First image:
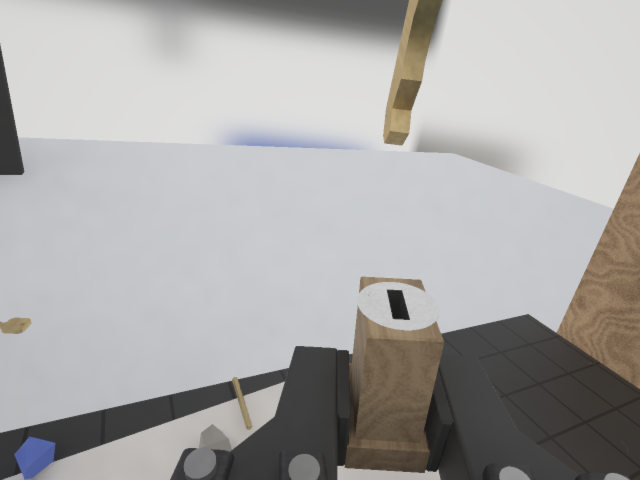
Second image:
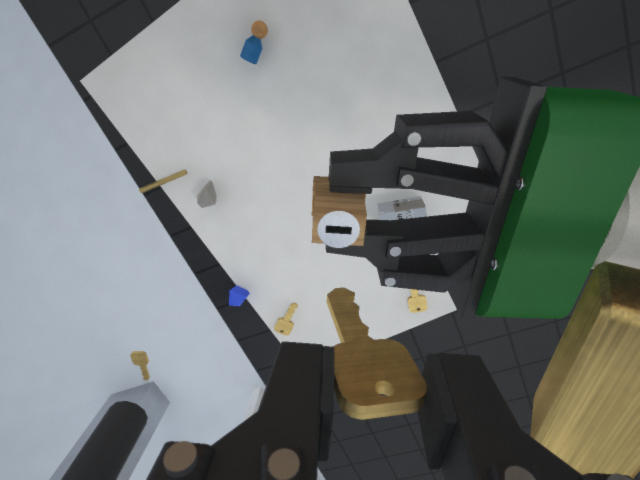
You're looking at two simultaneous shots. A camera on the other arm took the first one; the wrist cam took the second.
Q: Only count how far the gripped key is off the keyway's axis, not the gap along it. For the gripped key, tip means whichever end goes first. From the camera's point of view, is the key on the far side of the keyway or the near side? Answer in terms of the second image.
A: The far side
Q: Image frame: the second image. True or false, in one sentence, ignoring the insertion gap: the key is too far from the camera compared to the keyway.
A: True, it is too far from the camera.
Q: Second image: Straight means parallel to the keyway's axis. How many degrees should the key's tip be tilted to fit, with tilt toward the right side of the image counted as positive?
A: 13°
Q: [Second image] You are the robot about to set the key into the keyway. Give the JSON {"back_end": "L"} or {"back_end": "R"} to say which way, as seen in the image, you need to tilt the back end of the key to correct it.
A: {"back_end": "L"}
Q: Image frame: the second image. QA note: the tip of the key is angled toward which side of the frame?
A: Left
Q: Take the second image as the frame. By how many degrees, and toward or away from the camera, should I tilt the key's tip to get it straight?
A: 3 degrees, toward the camera.
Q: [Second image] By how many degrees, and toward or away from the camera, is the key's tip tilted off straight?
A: 3 degrees, away from the camera.
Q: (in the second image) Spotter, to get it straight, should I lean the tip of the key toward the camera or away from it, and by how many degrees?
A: Toward the camera, 3°
